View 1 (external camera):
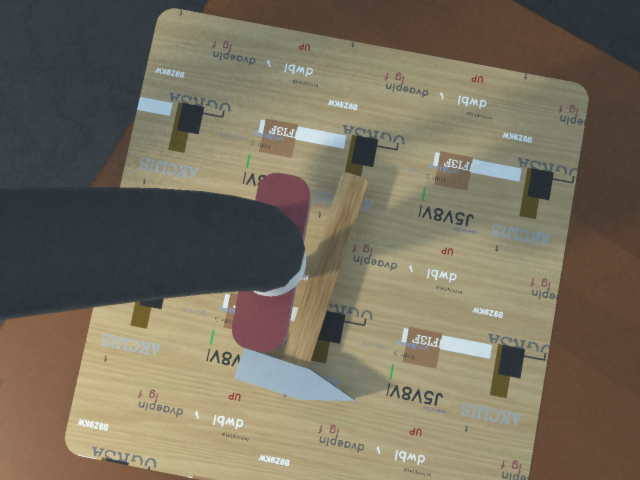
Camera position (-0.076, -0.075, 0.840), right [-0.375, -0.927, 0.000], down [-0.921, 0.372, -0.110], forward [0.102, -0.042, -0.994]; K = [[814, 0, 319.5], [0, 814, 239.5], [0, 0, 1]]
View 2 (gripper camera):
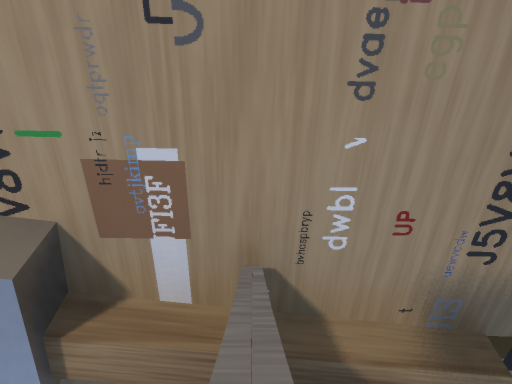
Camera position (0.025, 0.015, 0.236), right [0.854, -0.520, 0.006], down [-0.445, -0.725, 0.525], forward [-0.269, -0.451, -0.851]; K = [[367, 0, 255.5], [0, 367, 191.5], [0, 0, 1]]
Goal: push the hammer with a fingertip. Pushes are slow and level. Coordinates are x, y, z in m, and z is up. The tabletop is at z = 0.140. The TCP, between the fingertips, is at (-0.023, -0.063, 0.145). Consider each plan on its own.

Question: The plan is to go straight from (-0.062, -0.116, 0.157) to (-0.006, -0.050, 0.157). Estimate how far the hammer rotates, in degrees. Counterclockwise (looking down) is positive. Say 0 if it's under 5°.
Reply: 43

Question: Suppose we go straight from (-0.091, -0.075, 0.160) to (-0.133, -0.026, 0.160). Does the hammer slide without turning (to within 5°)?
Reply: No

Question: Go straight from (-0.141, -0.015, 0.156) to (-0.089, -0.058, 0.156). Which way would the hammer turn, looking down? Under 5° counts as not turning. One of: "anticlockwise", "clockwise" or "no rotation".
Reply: anticlockwise

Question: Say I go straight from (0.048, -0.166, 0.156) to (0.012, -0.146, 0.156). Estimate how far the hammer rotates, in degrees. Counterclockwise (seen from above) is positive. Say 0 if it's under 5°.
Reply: 0

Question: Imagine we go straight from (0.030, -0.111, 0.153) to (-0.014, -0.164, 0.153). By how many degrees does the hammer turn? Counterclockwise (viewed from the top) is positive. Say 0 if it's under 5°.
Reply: -22

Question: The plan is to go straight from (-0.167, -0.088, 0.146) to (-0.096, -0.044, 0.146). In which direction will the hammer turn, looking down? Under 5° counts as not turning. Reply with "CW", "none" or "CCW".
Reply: CCW

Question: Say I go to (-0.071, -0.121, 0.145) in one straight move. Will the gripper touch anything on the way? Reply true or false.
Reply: true

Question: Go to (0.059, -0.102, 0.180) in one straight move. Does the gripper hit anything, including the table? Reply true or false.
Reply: false

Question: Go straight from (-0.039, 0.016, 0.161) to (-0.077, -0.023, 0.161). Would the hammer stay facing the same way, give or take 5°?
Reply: Yes.

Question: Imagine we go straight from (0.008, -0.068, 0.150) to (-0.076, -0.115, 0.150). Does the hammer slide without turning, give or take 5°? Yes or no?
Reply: No

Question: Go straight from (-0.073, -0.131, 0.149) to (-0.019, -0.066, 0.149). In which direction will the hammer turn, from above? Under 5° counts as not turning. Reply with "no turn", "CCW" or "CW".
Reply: CCW

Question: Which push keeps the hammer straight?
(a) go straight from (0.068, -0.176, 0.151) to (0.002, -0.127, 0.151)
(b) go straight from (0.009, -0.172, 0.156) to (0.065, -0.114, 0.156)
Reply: (a)
